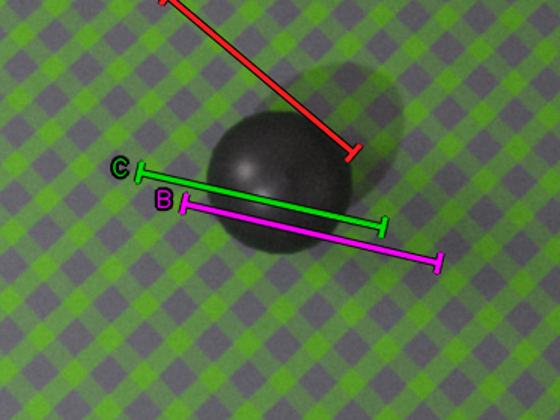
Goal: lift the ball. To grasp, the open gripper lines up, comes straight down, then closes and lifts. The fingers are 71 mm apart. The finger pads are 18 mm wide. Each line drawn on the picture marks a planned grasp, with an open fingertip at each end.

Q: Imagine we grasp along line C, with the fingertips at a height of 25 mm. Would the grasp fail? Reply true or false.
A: false
